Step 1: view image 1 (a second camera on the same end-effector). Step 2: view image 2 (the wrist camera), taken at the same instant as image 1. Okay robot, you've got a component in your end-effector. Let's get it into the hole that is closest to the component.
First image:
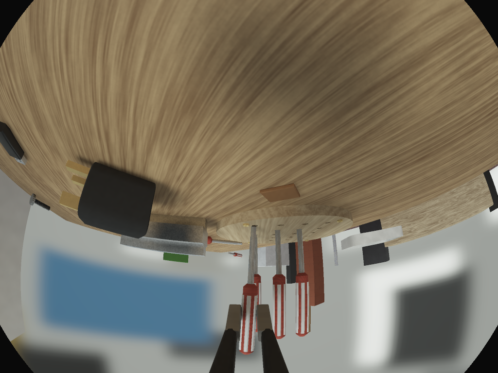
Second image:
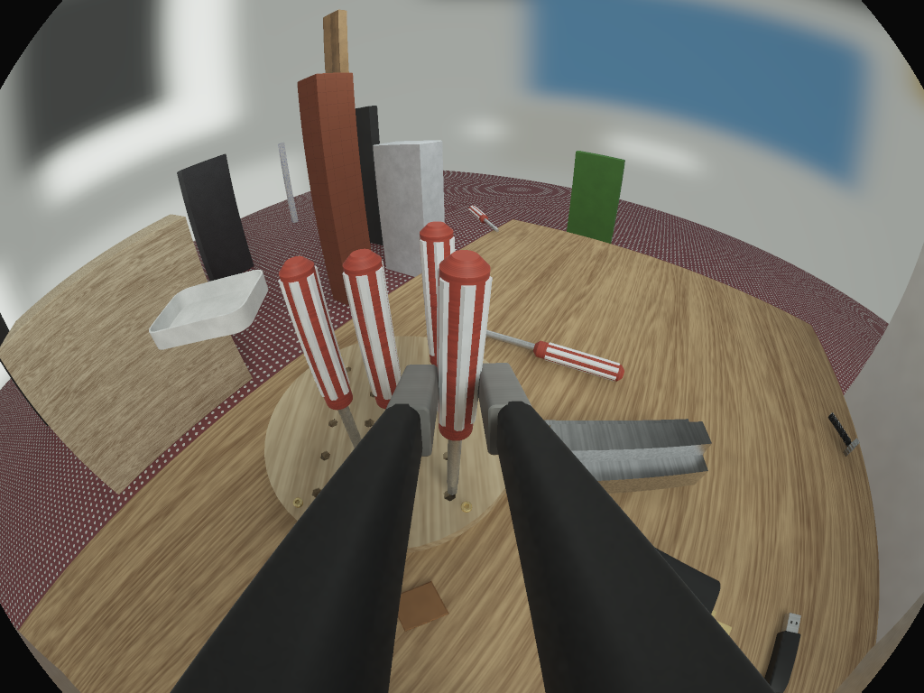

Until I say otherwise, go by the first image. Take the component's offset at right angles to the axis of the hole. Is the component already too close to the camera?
No
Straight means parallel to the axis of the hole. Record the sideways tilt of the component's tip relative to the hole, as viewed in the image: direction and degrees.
Right, 3°
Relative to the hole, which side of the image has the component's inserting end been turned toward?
Right
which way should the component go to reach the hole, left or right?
right
